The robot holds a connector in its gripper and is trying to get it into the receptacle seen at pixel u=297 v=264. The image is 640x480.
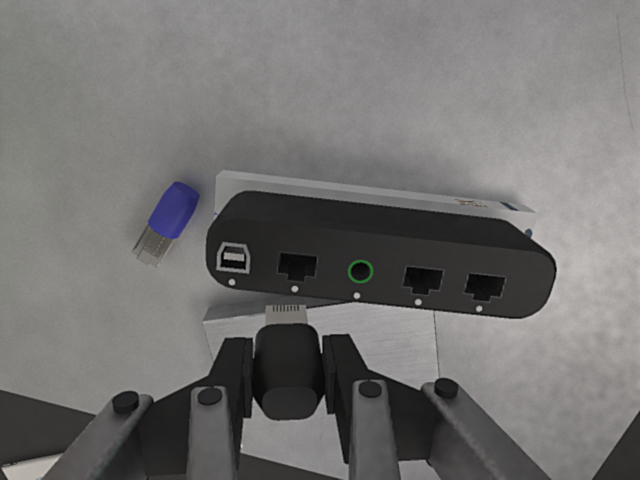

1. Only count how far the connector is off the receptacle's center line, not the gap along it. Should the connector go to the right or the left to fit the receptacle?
It should go to the right.
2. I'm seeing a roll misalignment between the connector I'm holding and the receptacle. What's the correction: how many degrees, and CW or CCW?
5° CW
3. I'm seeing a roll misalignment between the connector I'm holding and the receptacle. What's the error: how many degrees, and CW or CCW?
5° CCW
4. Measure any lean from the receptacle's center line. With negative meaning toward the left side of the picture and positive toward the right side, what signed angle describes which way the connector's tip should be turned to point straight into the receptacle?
+5°
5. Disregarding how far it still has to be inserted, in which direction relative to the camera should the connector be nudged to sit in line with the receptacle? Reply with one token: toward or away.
toward
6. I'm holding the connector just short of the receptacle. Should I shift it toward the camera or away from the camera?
I should shift it toward the camera.
